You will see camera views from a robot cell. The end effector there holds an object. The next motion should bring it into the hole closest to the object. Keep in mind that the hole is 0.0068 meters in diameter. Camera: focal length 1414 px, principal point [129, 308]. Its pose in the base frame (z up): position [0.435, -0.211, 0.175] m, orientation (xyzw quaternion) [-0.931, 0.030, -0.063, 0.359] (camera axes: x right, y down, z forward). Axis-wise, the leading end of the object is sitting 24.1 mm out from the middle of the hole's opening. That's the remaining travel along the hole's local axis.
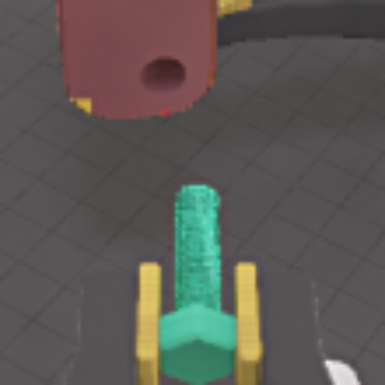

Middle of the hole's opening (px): [163, 75]

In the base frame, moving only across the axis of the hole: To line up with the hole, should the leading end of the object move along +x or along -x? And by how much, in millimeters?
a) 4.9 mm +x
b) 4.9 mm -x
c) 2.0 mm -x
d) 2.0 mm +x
c
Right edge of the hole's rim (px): [186, 71]

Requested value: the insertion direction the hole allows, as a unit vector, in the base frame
[0.00, 1.00, 0.02]

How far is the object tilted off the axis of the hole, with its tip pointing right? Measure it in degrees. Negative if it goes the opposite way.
7
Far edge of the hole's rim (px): [166, 92]
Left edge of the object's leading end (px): [176, 201]

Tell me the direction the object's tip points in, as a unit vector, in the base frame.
[0.13, 0.99, 0.04]
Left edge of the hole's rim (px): [140, 80]
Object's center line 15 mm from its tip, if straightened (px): [212, 280]
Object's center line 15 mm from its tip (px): [197, 281]
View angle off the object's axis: 45°
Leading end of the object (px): [197, 199]

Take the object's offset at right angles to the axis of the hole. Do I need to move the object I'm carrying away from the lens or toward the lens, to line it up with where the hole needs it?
I need to move it toward the lens.

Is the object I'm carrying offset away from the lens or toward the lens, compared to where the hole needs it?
It's offset away from the lens.

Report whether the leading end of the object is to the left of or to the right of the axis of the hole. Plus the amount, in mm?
1.6 mm right

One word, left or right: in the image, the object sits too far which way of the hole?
right
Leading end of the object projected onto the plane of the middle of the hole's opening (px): [175, 83]
